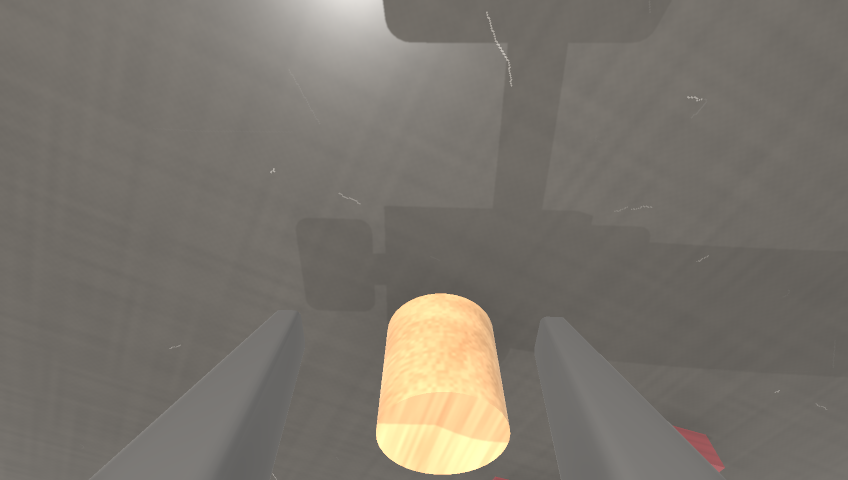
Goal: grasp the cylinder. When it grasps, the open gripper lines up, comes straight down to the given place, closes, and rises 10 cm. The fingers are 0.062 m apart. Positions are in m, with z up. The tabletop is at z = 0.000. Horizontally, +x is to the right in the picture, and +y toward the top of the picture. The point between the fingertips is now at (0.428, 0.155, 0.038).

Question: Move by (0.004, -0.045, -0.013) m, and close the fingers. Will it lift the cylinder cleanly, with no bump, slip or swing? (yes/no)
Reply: yes

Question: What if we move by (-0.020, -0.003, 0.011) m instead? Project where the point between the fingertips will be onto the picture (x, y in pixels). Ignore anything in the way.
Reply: (337, 371)

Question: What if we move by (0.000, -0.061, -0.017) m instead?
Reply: (421, 422)

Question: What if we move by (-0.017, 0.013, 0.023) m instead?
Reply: (336, 362)

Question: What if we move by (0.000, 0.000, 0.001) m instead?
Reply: (418, 334)
